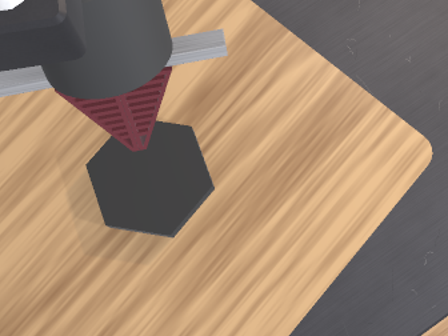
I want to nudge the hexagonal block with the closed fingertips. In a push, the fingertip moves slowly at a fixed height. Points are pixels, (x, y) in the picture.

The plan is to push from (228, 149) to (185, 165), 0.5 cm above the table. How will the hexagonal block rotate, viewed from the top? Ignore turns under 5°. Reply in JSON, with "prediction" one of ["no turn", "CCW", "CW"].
{"prediction": "no turn"}
